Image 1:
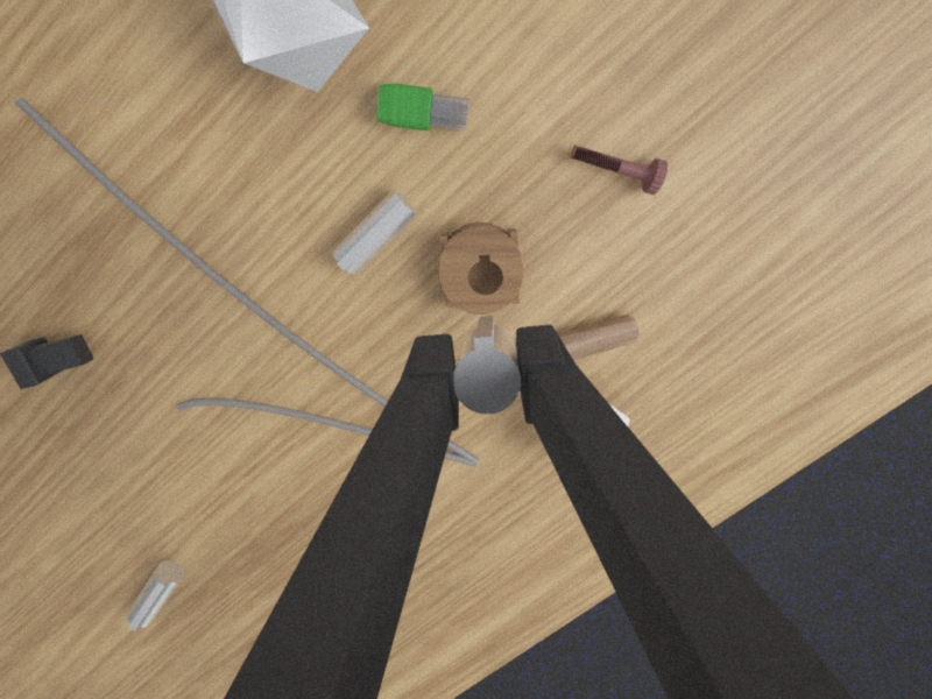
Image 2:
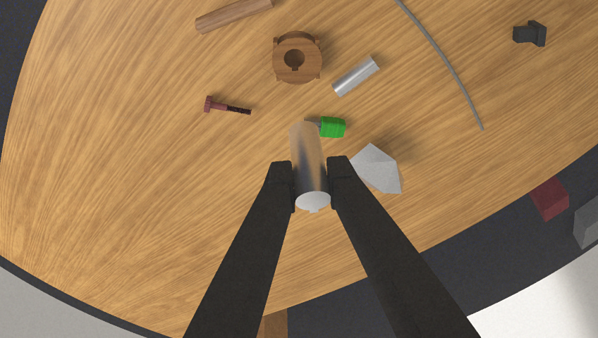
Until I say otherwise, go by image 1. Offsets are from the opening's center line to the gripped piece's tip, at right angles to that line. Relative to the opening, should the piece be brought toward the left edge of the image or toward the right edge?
It should be brought toward the right edge.

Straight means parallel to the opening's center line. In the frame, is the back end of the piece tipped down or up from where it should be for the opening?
up

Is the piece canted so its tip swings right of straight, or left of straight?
Right
